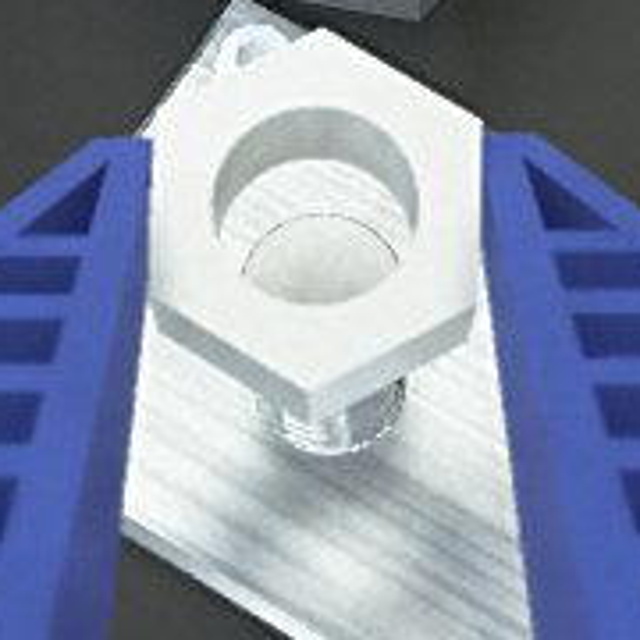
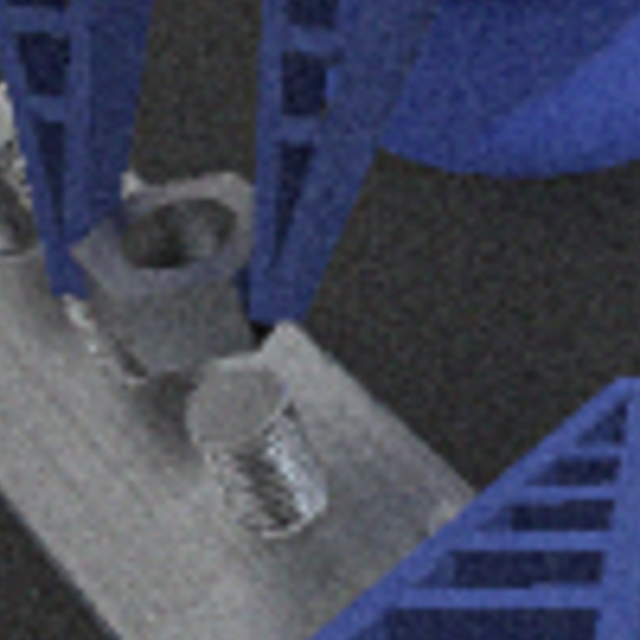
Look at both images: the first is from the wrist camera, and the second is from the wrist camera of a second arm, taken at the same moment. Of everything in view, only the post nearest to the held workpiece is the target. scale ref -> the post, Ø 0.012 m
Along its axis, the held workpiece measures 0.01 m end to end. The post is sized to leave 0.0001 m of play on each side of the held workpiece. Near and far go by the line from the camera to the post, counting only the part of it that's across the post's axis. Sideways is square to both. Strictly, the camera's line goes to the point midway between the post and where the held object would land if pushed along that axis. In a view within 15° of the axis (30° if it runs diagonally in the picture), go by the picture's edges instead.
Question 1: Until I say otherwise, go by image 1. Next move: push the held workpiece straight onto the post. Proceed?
No. Tilt the held workpiece's top 8 degrees away from the viewer, pivoting on its bottom. Move the held workpiece 2.9 mm away from the viewer. Then push it straight on.
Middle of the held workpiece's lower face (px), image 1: (315, 252)
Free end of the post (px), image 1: (321, 288)
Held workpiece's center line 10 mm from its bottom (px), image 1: (315, 205)
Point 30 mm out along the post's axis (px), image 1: (303, 86)
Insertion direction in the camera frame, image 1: [0.03, 0.45, 0.89]
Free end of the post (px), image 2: (234, 403)
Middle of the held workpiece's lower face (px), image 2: (207, 307)
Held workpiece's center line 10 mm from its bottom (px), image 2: (178, 234)
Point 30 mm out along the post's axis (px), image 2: (138, 214)
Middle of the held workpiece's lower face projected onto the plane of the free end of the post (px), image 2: (244, 383)
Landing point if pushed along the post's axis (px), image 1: (322, 327)
